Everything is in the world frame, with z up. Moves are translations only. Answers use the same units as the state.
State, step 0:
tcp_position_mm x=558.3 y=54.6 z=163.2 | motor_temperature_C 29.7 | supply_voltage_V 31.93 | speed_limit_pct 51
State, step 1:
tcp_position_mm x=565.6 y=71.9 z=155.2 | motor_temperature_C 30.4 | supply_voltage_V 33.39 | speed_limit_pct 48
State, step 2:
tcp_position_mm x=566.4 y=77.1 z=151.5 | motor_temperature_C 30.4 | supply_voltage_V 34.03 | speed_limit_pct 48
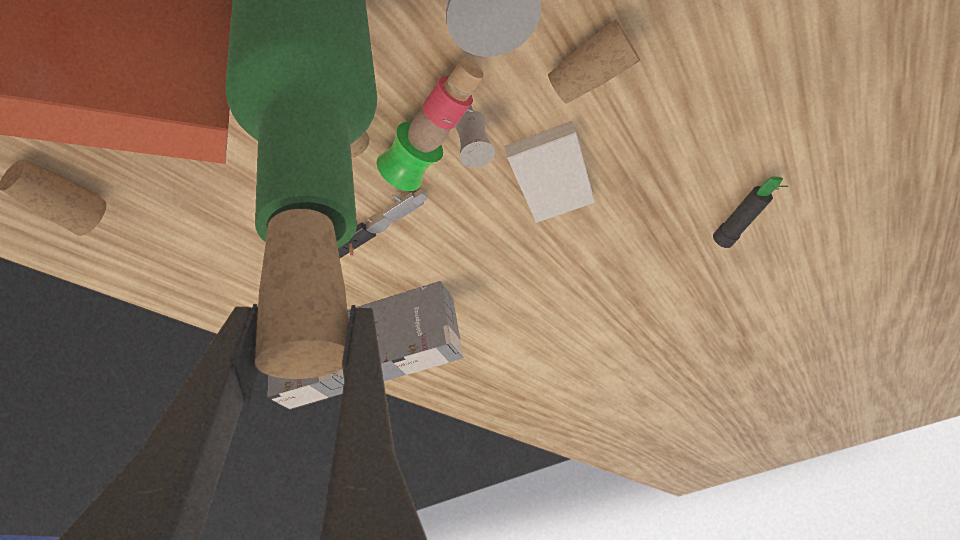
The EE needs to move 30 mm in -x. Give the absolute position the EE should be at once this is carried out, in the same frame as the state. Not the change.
x=536.4 y=77.1 z=151.5
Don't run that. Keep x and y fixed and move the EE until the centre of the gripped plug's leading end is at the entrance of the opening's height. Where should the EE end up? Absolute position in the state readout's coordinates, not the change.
x=566.4 y=77.1 z=146.2
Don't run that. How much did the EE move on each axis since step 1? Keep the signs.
x=0.8 y=5.2 z=-3.7
